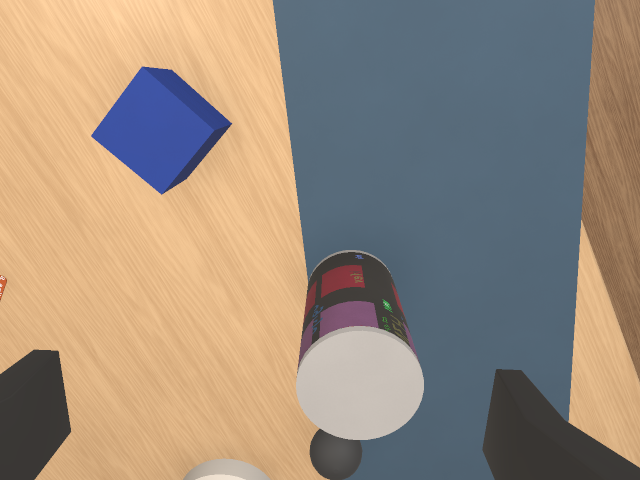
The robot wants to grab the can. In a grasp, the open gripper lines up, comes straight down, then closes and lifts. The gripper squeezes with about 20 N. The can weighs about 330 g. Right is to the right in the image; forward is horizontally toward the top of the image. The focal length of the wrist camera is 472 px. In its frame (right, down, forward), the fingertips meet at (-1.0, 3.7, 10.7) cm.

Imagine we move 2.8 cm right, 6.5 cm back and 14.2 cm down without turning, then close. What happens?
It's held firmly, and lifts cleanly.

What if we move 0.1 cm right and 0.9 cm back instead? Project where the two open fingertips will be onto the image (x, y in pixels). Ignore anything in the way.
(77, 424) and (491, 442)

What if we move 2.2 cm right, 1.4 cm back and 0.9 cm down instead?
(177, 421) and (559, 438)

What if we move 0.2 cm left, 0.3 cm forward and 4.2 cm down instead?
(129, 302) and (440, 314)

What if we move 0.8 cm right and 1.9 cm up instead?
(55, 453) and (564, 476)

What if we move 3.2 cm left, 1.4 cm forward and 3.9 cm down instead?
(21, 271) and (342, 284)
